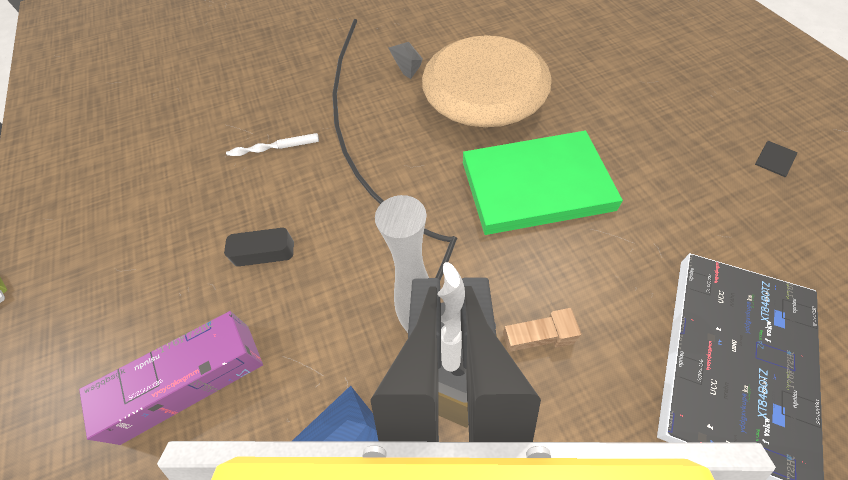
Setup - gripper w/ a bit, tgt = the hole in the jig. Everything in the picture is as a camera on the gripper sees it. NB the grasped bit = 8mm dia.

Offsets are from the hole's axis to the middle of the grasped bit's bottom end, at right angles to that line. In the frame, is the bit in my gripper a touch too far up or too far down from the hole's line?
down

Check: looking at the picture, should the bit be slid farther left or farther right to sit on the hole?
Farther right
